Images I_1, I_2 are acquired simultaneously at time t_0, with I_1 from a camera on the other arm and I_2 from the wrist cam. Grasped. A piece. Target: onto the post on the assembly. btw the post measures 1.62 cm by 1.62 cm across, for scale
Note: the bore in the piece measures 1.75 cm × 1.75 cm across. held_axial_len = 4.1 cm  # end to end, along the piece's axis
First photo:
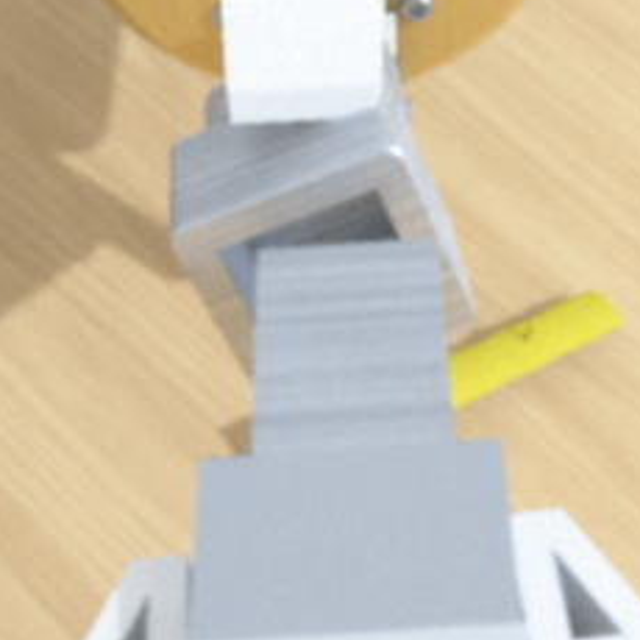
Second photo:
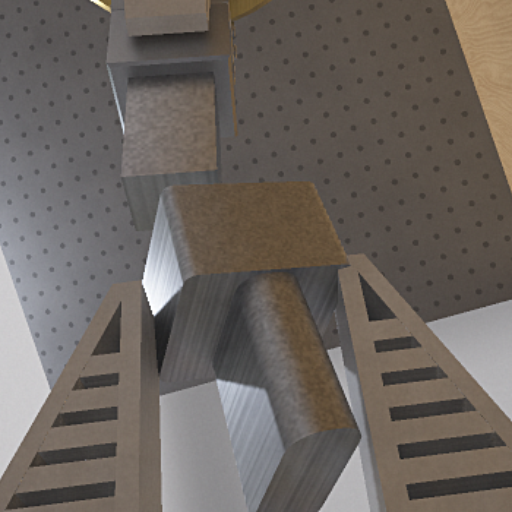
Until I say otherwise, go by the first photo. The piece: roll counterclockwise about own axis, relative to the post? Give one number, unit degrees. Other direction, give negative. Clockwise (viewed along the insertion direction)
-17
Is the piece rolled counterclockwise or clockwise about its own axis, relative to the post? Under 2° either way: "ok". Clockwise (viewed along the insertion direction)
Clockwise
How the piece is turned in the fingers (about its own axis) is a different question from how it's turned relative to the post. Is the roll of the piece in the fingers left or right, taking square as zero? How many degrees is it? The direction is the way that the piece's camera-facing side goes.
Left, 18°
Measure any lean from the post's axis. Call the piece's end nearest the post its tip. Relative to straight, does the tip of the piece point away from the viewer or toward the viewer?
toward
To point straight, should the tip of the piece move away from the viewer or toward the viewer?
away
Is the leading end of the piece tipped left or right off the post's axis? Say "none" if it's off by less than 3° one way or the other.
Right
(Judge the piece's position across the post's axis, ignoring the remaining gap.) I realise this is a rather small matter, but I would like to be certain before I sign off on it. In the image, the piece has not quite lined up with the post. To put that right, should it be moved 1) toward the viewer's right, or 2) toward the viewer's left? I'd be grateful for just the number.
1
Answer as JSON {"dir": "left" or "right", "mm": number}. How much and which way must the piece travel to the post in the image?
{"dir": "right", "mm": 2.5}
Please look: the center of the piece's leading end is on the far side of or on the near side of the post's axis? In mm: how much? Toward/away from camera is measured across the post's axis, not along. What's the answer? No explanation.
Far side, 9.1 mm
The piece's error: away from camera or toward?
Away from the camera.
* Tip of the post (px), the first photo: x=354, y=302
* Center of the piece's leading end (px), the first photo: x=328, y=283
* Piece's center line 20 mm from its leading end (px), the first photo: x=313, y=180
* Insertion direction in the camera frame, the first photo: [0.04, 0.72, -0.70]
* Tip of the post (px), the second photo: x=174, y=201
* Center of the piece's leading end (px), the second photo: x=226, y=237
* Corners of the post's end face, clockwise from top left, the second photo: x=120, y=177, x=216, y=169, x=223, y=224, x=135, y=231
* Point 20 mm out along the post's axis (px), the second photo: x=173, y=303
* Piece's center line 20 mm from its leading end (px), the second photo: x=258, y=339
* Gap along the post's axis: 10.3 mm
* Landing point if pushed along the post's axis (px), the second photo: x=224, y=187
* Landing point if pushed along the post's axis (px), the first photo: x=330, y=362
